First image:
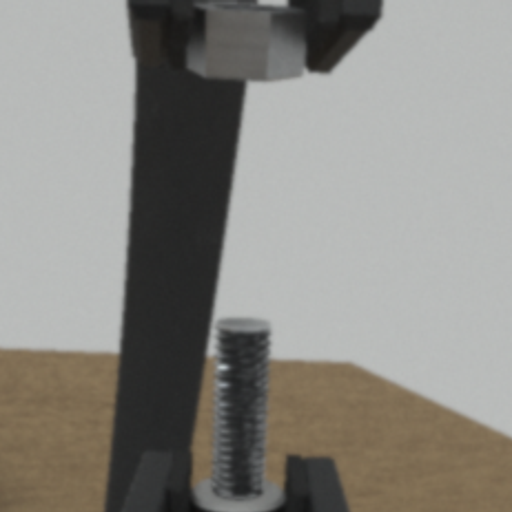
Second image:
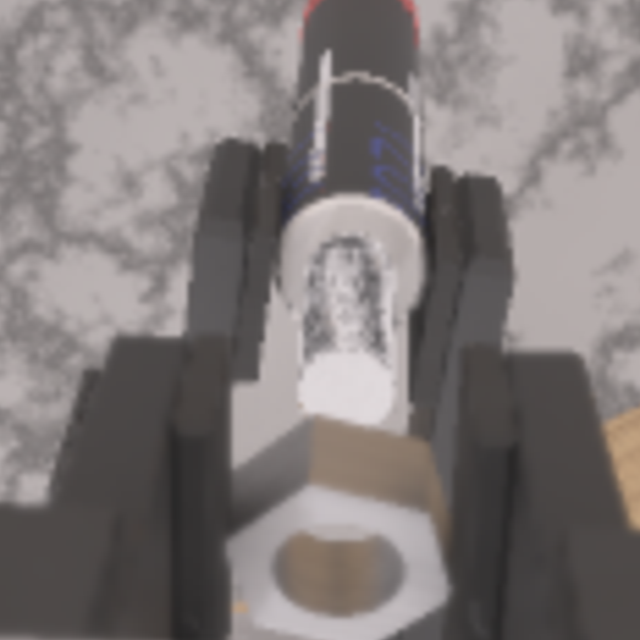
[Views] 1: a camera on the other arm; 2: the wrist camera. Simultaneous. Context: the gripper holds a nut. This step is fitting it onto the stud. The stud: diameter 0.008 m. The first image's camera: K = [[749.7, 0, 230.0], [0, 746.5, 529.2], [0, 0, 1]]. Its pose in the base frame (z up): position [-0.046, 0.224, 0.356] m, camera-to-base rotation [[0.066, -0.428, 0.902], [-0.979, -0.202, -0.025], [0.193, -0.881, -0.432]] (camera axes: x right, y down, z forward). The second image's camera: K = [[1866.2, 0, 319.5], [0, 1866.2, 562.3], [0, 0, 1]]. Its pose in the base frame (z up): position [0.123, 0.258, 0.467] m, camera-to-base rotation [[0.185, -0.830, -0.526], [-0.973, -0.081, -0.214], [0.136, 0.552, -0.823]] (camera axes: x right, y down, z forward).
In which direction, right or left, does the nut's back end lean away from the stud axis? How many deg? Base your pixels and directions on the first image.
right, 1 degree

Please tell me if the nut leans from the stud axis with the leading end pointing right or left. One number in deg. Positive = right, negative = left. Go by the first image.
-1
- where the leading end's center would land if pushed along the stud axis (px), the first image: (237, 312)
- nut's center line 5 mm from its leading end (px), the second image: (339, 550)
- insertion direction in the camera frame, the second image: [0.03, -0.53, 0.85]
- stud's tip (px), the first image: (243, 322)
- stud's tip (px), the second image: (346, 393)
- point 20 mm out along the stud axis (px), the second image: (341, 522)
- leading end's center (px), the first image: (244, 73)
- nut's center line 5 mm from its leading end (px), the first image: (246, 25)

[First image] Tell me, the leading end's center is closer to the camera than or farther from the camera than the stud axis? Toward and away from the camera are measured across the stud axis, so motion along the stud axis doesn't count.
farther

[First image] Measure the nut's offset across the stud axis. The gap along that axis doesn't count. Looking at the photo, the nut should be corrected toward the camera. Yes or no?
Yes

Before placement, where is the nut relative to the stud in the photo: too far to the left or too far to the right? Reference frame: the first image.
It's too far to the left.

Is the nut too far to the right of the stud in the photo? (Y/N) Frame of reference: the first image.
N
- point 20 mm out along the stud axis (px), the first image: (248, 155)
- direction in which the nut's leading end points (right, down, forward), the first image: [-0.04, 0.78, 0.62]
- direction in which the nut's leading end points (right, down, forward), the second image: [0.04, -0.71, 0.70]
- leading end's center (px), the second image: (342, 495)

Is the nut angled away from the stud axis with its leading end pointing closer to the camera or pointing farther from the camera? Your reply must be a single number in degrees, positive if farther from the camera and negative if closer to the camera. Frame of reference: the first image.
13

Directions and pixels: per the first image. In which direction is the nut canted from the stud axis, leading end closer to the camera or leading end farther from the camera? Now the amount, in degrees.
farther, 13 degrees
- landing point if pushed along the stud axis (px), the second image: (349, 306)
